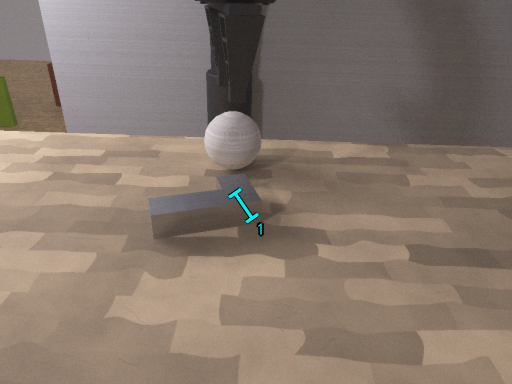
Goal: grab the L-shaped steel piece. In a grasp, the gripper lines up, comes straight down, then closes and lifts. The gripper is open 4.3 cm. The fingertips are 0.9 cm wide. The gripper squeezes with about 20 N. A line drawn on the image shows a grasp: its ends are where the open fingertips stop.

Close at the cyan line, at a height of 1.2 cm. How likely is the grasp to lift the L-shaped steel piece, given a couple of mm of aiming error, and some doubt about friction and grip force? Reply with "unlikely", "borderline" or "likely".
unlikely
